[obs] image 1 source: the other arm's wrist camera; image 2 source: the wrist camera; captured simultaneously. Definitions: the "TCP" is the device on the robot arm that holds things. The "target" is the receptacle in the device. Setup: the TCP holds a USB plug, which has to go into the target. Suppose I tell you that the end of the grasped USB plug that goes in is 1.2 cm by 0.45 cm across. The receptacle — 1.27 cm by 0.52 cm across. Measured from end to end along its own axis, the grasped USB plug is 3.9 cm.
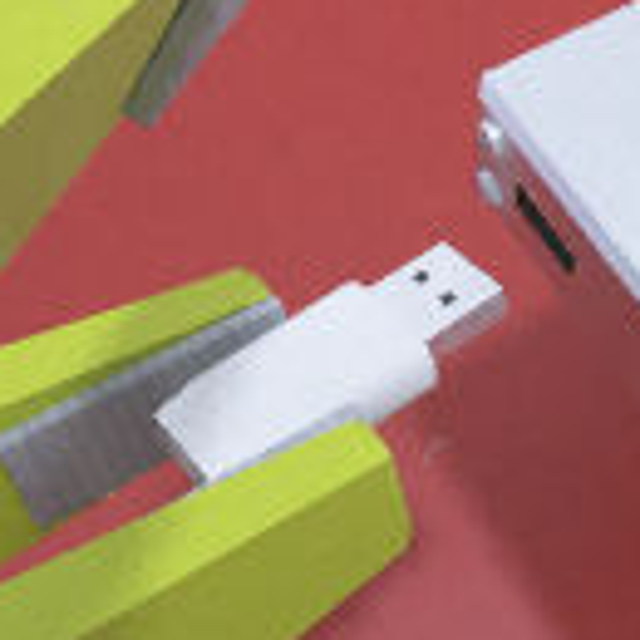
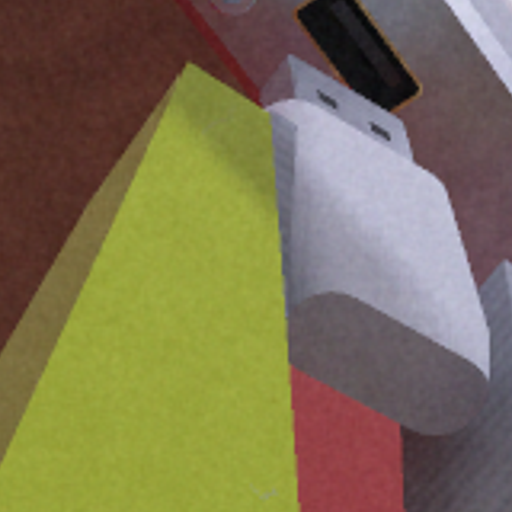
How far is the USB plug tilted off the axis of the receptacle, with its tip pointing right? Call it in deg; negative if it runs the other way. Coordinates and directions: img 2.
-5
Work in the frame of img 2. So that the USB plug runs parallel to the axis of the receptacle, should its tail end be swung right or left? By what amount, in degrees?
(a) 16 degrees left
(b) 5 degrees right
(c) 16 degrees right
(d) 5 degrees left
d
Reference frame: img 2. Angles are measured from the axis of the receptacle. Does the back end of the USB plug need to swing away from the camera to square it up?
No
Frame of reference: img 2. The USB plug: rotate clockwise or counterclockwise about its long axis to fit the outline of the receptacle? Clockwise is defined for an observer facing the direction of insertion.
Clockwise
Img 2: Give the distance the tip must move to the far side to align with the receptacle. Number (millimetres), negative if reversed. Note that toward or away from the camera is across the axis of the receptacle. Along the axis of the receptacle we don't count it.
-1.4
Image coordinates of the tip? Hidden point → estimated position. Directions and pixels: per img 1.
(476, 276)
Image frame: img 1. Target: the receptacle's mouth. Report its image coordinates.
(544, 230)
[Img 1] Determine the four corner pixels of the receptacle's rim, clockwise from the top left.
(517, 180), (576, 257), (573, 280), (515, 204)
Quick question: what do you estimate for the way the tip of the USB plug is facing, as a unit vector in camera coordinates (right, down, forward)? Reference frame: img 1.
[0.76, -0.45, 0.46]
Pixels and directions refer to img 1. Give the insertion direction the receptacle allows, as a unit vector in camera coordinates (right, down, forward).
[0.83, -0.41, 0.38]
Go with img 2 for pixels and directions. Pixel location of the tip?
(332, 106)
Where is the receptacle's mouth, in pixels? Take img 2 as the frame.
(358, 52)
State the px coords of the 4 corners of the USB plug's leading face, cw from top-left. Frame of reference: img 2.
(288, 51), (404, 120), (373, 160), (258, 92)
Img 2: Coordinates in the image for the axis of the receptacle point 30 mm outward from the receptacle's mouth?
(362, 193)
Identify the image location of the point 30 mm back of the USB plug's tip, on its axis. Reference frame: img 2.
(370, 294)
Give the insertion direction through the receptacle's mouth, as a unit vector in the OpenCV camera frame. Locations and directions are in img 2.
[0.09, -0.43, 0.90]
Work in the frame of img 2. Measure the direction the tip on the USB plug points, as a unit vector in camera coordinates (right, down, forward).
[-0.01, -0.48, 0.87]
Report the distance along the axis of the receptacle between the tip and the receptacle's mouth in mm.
9.5 mm
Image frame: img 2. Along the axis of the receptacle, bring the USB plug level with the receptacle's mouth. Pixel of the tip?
(332, 66)
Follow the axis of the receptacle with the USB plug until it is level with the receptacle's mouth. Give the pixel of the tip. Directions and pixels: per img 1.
(542, 241)
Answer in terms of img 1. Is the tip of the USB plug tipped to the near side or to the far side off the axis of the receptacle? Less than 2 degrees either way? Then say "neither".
Far side
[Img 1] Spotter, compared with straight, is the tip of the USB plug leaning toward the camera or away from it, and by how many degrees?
Away from the camera, 5°
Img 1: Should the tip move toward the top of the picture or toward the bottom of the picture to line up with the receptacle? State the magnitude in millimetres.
Up, 1.0 mm
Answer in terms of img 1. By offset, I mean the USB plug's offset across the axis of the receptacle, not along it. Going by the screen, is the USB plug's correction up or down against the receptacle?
The correction is up on the screen.
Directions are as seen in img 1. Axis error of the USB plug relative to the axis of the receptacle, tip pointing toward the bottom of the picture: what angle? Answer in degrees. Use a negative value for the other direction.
-5
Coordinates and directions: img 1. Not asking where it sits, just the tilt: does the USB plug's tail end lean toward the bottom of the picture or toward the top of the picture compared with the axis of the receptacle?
Down
